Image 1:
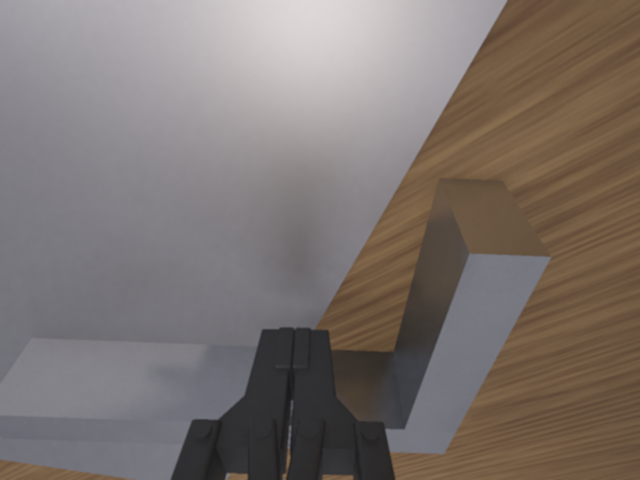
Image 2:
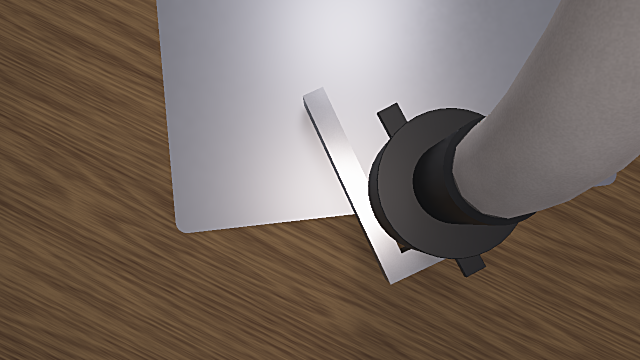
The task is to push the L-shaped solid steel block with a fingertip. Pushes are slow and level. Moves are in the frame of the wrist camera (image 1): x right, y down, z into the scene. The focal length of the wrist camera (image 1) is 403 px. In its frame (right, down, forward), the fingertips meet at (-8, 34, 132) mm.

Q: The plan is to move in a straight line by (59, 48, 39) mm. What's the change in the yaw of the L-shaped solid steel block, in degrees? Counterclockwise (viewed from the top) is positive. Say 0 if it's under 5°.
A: -18

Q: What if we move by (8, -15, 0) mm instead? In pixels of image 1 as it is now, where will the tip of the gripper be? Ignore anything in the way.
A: (320, 297)
